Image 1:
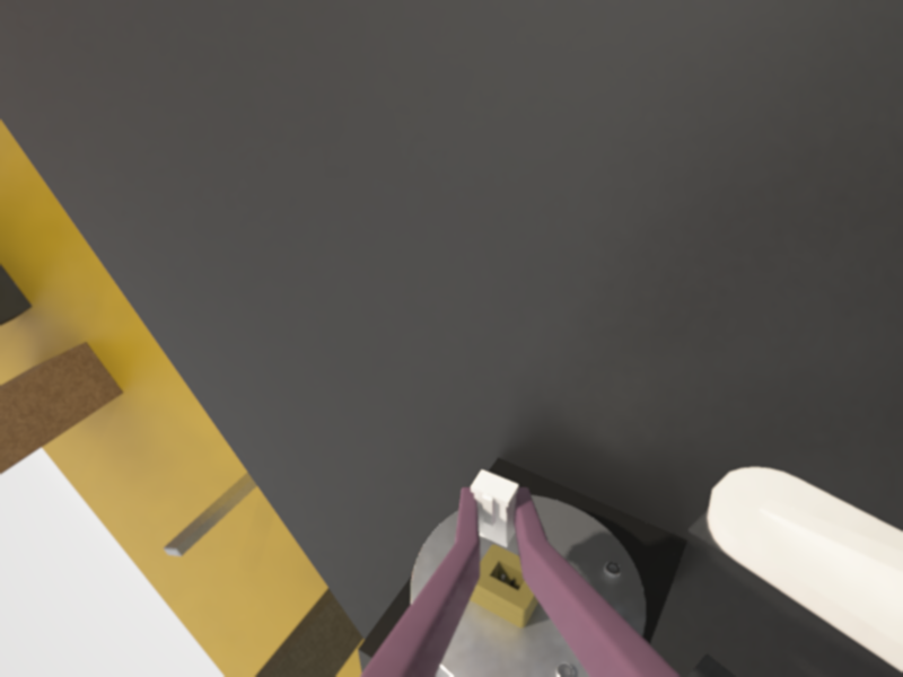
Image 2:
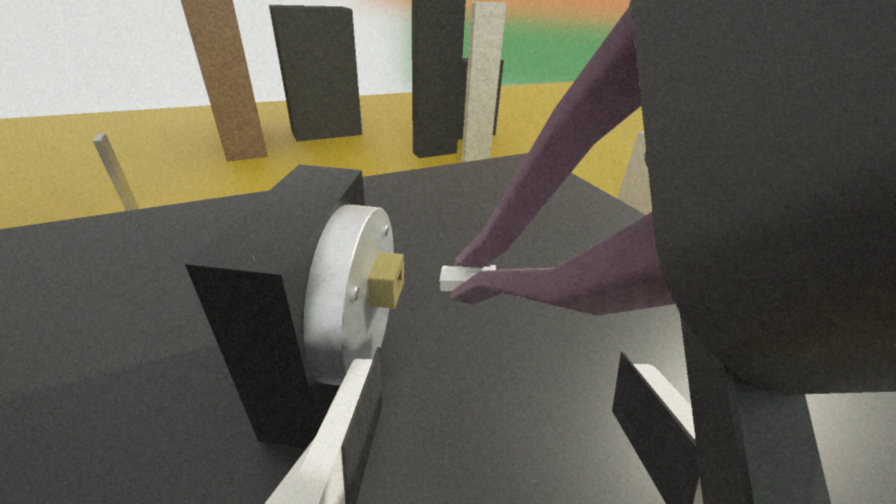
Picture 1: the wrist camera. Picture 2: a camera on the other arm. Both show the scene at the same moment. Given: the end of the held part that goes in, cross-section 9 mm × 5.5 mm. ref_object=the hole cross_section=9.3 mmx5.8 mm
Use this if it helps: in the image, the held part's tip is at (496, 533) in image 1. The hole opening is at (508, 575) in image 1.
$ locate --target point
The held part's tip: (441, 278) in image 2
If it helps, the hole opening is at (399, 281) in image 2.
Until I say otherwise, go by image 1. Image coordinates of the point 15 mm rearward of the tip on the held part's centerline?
(495, 501)
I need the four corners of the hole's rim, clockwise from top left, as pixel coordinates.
(498, 560), (527, 575), (518, 590), (489, 575)
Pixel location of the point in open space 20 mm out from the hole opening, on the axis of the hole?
(512, 532)
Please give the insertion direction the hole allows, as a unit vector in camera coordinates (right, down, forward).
[0.00, 0.80, 0.59]
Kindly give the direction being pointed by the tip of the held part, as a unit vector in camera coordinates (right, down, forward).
[0.06, 0.76, 0.65]
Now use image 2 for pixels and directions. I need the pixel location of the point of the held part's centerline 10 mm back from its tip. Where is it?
(466, 278)
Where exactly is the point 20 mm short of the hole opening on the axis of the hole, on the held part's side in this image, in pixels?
(449, 286)
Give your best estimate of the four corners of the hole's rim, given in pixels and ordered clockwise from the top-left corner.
(401, 268), (401, 279), (396, 294), (396, 282)
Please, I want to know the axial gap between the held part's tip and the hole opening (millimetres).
16 mm
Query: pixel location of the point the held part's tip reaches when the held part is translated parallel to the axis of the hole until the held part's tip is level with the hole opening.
(401, 274)
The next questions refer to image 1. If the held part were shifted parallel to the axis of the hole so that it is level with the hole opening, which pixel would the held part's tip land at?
(494, 568)
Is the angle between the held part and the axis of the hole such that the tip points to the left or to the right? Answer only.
right
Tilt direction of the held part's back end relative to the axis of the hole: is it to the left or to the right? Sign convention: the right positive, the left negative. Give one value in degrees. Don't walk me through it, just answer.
-3.1
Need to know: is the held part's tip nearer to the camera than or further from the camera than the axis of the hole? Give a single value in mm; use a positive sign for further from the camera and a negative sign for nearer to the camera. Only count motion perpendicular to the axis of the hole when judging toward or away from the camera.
+2
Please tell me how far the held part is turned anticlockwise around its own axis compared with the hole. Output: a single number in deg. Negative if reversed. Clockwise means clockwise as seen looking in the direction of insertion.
+1.6
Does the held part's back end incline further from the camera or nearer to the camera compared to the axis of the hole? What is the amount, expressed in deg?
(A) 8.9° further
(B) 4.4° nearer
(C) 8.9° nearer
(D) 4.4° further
B
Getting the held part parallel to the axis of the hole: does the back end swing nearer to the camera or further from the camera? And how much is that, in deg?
further, 4.4°
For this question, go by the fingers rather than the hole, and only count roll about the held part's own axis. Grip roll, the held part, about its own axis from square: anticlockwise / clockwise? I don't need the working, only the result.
clockwise
